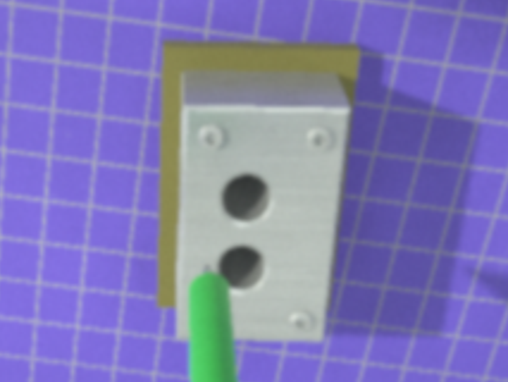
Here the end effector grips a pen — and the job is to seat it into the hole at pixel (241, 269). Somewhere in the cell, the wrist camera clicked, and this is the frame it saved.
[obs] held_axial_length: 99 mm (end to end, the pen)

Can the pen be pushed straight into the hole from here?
No. Shift the pen 6.6 mm right and 12.9 mm to the far side. Then guide it straight in.

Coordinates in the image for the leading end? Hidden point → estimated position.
(207, 266)

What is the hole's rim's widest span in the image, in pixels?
48

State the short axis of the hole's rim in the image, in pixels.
44

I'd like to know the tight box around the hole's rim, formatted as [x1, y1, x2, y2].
[218, 247, 265, 291]

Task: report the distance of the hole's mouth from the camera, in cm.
25.2 cm

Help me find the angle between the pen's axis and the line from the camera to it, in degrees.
23.7

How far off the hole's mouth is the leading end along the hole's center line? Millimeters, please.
26.1 mm

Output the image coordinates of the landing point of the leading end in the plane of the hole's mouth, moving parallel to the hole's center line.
(204, 214)

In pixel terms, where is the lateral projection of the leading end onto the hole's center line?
(248, 326)
